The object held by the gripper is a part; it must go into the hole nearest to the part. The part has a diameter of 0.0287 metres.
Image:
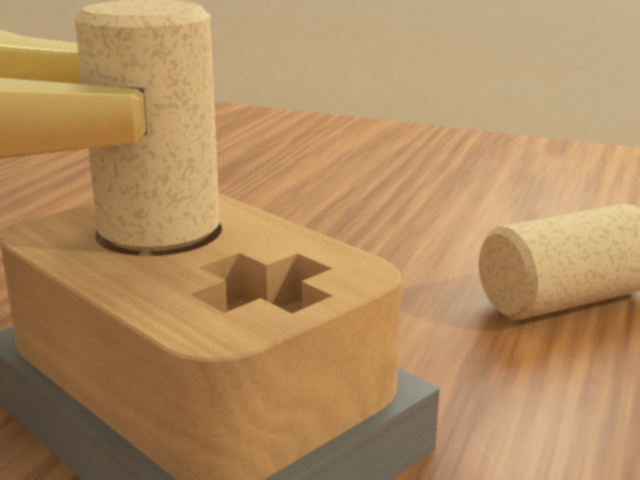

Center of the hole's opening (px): (159, 230)
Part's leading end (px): (159, 230)
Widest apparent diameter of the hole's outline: 127 px
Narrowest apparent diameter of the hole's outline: 47 px
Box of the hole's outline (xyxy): [95, 208, 222, 256]
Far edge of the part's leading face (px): (158, 212)
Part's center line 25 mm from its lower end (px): (151, 128)
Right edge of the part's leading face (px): (211, 226)
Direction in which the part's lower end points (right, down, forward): [-0.01, 0.92, 0.39]
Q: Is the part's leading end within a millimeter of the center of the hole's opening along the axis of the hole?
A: Yes
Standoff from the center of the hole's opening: 0 mm
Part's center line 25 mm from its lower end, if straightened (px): (151, 128)
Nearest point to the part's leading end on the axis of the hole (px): (159, 230)
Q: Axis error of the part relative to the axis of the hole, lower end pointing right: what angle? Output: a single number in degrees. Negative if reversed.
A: 0
